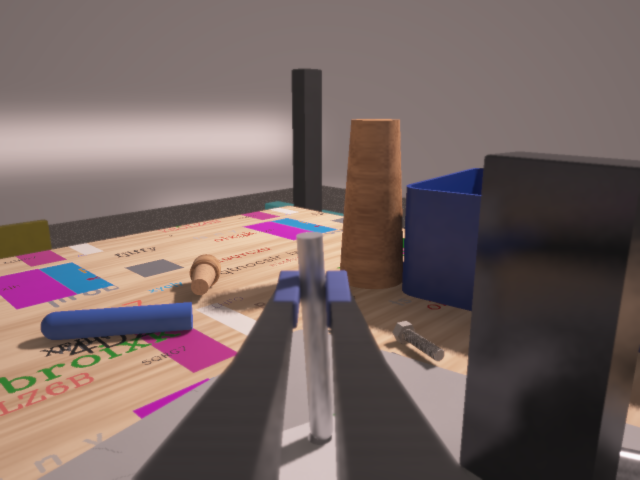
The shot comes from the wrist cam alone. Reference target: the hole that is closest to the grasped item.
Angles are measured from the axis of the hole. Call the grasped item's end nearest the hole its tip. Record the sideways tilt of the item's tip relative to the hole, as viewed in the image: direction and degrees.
Right, 3.2°
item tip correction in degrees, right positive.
-3.2
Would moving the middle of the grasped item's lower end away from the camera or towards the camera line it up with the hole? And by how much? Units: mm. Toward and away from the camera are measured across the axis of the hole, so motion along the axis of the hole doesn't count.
0.5 mm away
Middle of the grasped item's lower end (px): (322, 437)
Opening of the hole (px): (319, 437)
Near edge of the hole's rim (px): (319, 445)
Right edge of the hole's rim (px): (332, 437)
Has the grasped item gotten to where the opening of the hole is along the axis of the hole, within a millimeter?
Yes
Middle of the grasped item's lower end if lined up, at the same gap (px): (319, 436)
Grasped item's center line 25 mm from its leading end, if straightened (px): (322, 361)
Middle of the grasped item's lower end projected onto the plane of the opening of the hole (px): (322, 438)
